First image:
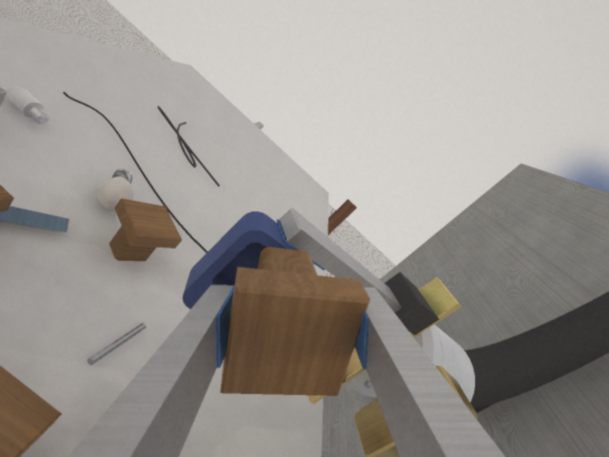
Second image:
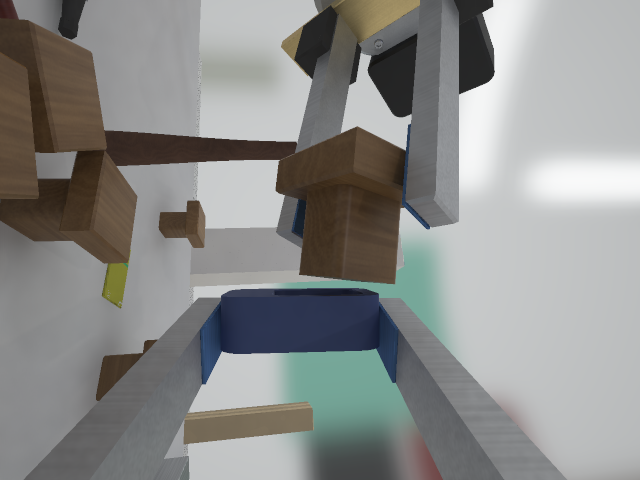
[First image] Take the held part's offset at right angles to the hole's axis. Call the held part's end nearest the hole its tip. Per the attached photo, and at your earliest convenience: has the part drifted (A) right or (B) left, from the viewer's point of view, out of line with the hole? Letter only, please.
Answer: A
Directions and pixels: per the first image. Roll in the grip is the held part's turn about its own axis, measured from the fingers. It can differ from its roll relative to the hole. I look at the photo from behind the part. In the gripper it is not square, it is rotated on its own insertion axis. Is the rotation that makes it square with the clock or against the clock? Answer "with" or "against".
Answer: against
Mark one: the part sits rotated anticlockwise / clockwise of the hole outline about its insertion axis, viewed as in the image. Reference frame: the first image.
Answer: anticlockwise
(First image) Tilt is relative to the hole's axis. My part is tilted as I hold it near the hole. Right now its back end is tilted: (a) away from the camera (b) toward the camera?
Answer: b
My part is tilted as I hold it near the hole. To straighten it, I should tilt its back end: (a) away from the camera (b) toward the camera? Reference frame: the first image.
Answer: a
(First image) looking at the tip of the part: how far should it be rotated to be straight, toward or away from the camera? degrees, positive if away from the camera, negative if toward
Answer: -7°
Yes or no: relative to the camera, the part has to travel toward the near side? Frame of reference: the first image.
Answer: No
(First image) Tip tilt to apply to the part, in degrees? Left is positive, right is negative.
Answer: -2°
